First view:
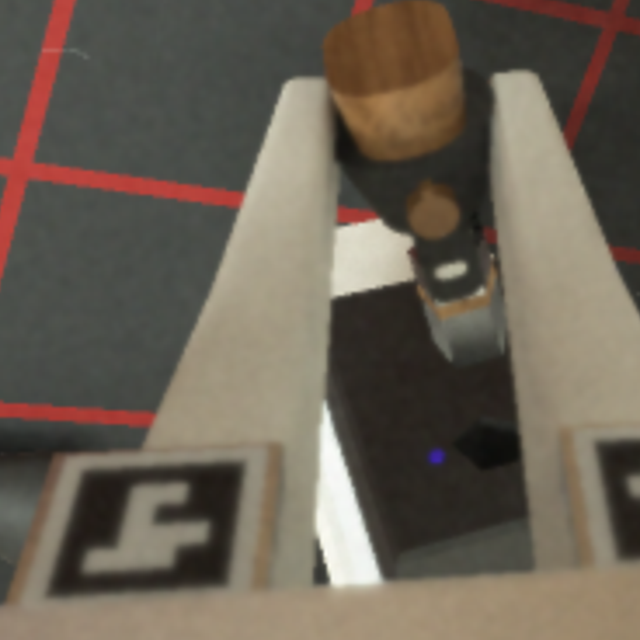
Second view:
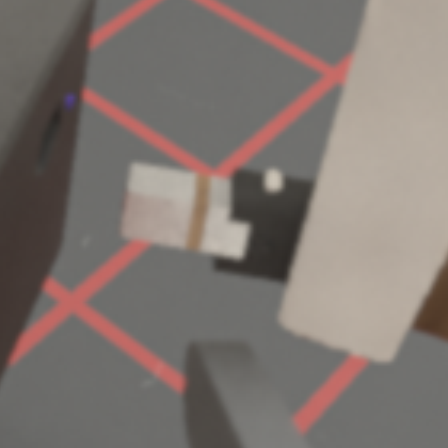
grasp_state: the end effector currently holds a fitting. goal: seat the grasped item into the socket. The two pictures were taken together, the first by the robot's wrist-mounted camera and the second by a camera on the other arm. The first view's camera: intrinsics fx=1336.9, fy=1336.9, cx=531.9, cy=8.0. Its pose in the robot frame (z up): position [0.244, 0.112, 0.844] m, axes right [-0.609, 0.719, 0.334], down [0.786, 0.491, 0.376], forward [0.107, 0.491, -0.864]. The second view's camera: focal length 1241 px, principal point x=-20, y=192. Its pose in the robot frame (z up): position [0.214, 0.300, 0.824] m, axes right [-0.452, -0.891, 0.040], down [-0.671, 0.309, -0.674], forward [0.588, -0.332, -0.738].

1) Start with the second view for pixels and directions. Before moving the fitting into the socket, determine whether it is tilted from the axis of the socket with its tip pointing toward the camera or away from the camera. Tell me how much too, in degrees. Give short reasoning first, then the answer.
If it were straight, the fitting would be seen about 84° from end-on
It's seen about 91° from end-on
Its rear end leans 91 - 84 = 7° away from the camera, so its tip points toward the camera
=> toward, 7 degrees
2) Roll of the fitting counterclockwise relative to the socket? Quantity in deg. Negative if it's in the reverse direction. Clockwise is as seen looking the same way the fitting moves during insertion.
-9
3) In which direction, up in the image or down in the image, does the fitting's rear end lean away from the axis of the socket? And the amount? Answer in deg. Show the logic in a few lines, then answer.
Tip at x=124, y=202
30 mm back along its center line: x=336, y=239
If it were straight, that would be at x=333, y=267
The difference has a component of 27.7 px up in the image
At about 7.22 px/mm, that's 27.7 / 7.22 = 3.8 mm
Its rear end leans asin(3.8 / 30) = 7° that way, so its tip points down in the image
=> up, 7 degrees
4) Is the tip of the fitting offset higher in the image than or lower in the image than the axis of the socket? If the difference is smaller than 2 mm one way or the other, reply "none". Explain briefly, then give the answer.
Tip at x=124, y=202, socket at x=49, y=140
Gap along the axis ≈ 12.0 mm
Pushed straight in, it lands at x=44, y=177
Its miss has a component of 36.8 px down in the image
Scale that way ≈ 7.04 px/mm
Offset = 36.8 / 7.04 = 5.2 mm
=> lower
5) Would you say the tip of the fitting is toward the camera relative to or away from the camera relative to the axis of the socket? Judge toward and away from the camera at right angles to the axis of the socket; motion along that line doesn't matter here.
away
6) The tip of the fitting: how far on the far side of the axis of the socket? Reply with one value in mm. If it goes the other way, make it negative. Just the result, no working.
+5.6
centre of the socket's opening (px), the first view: x=494, y=442
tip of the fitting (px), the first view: x=474, y=342
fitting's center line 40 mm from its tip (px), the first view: x=406, y=108
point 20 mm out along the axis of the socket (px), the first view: x=488, y=327
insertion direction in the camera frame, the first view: [0.02, 0.91, 0.41]
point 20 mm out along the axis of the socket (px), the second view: x=187, y=182
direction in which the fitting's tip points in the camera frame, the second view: [-0.98, -0.17, 0.09]
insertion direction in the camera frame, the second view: [-0.93, -0.29, 0.22]
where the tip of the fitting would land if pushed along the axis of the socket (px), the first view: x=477, y=408
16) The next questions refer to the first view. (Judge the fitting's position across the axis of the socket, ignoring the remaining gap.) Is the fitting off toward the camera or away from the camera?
away from the camera
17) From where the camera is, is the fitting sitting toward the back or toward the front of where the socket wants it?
back
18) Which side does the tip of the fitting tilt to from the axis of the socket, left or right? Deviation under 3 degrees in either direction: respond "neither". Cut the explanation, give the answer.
right
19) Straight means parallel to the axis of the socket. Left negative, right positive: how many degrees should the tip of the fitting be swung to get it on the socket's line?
-10°
